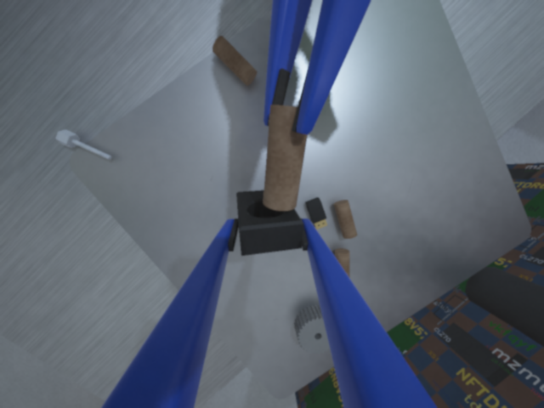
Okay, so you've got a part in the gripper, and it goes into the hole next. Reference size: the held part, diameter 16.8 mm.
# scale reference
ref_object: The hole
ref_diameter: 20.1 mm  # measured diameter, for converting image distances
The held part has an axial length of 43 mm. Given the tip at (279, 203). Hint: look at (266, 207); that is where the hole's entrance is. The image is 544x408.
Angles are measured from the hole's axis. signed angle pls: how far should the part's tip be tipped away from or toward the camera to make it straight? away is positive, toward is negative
+2°
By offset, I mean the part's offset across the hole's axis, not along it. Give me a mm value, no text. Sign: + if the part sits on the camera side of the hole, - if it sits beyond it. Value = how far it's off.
4.6
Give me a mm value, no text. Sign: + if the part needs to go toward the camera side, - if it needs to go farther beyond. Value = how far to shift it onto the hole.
-4.6
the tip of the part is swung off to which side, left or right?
left
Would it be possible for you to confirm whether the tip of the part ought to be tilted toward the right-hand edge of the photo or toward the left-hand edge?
It ought to be tilted toward the right-hand edge.
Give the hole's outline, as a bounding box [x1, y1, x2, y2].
[247, 199, 284, 217]
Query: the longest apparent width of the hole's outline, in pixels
38
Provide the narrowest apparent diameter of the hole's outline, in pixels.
18
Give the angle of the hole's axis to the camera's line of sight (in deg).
62
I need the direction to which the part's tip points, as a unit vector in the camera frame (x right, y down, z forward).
[-0.09, 0.90, 0.43]
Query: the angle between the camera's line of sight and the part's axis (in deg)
66
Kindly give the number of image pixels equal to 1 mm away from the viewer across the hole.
0.9
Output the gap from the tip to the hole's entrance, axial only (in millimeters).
4.7
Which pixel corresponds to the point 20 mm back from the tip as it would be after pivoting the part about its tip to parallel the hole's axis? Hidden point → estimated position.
(280, 163)
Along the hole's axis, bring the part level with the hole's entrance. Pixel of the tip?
(279, 211)
